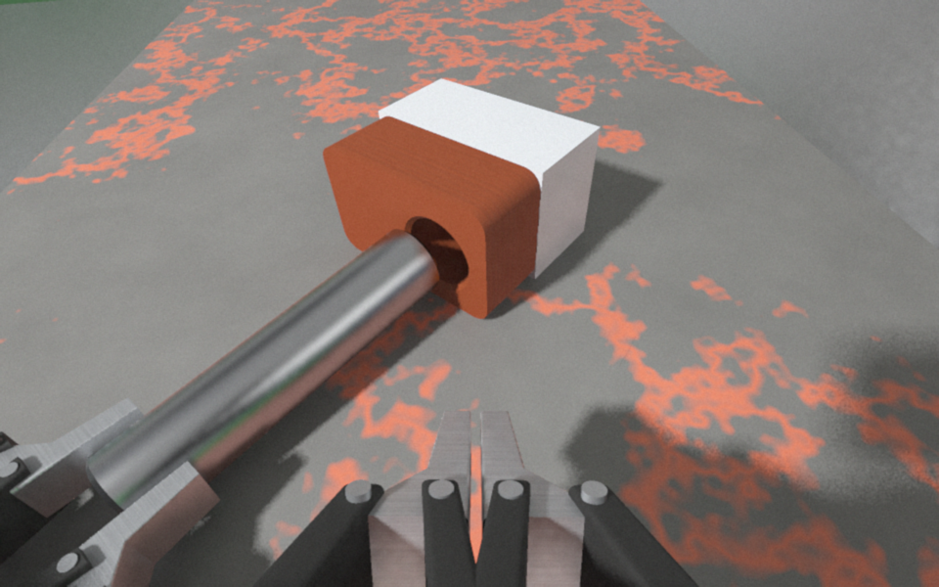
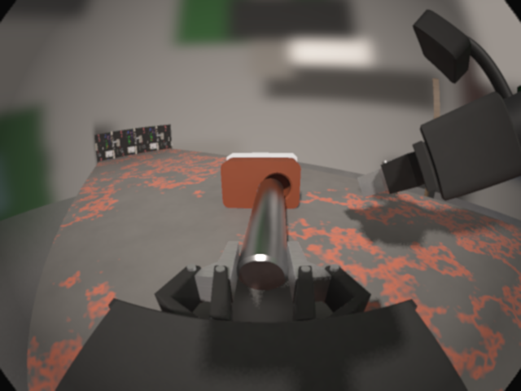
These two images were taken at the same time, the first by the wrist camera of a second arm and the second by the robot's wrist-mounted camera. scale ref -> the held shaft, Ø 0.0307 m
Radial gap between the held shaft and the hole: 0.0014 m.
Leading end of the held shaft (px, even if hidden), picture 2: (270, 190)
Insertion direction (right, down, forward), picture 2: [0.04, -0.33, 0.94]
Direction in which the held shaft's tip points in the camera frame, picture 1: [0.66, -0.61, 0.44]
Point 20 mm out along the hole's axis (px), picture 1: (403, 280)
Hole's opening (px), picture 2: (277, 187)
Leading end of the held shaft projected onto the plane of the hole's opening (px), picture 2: (270, 189)
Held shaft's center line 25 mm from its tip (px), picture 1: (373, 290)

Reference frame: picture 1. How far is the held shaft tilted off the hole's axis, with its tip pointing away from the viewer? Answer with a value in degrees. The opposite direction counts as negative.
-5
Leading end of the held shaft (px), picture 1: (416, 256)

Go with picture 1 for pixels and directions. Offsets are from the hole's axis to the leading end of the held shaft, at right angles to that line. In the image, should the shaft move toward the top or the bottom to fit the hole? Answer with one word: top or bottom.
bottom

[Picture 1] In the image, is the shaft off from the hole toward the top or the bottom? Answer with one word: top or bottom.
top
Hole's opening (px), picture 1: (435, 254)
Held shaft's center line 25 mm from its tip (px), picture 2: (269, 199)
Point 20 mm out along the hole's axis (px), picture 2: (277, 193)
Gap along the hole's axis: 4.2 mm

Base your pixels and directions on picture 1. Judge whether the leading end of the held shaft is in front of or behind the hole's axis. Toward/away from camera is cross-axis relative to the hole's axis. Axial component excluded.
Behind
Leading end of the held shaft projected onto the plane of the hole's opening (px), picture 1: (423, 251)

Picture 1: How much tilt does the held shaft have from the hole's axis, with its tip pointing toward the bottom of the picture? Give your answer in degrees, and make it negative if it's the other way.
-1

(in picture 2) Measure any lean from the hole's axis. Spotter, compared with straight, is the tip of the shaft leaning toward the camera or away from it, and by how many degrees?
Toward the camera, 4°

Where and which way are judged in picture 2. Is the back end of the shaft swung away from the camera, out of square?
Yes
